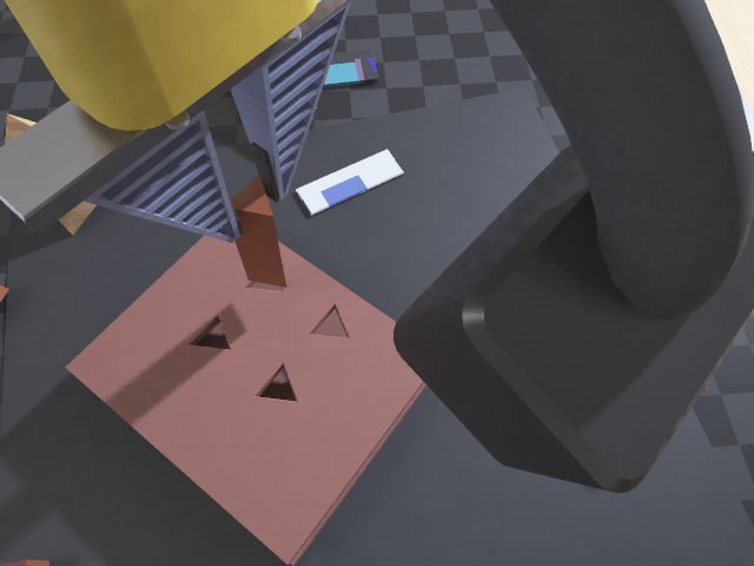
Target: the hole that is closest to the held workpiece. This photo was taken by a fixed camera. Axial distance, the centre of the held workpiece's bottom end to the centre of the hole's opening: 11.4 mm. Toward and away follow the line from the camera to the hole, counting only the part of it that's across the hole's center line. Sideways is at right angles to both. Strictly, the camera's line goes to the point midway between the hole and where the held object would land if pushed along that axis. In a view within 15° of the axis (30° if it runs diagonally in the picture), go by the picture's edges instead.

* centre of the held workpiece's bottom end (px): [270, 273]
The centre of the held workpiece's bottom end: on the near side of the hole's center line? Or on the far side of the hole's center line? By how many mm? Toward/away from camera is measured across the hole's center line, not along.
near side, 5 mm
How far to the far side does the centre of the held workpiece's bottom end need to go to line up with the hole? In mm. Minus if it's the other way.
5
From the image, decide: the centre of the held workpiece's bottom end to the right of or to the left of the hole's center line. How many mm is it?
right, 2 mm
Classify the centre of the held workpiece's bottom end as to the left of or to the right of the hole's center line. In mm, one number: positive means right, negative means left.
2
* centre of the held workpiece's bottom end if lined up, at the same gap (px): [261, 266]
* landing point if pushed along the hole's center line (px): [274, 286]
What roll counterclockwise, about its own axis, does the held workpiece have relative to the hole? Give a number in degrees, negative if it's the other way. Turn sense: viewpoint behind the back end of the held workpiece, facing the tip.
-3
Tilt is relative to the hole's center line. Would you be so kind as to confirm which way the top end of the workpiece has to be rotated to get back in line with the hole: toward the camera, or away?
Away
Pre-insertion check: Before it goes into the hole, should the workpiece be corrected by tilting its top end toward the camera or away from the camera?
Its top end should be tilted 6° away from the camera.
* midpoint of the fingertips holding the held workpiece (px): [254, 213]
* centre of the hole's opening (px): [266, 279]
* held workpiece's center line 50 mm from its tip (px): [255, 211]
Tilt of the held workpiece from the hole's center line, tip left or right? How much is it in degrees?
left, 2 deg
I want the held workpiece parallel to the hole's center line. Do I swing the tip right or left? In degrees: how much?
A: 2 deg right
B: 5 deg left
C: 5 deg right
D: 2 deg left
A
